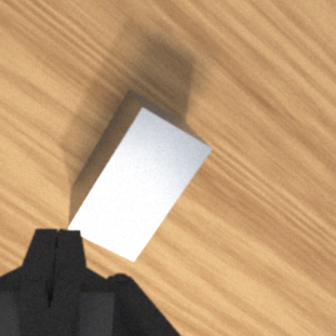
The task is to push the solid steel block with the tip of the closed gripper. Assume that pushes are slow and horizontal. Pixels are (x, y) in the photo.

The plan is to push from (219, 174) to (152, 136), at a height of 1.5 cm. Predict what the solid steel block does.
It slides, and turns counterclockwise by about 45° (seen from above).
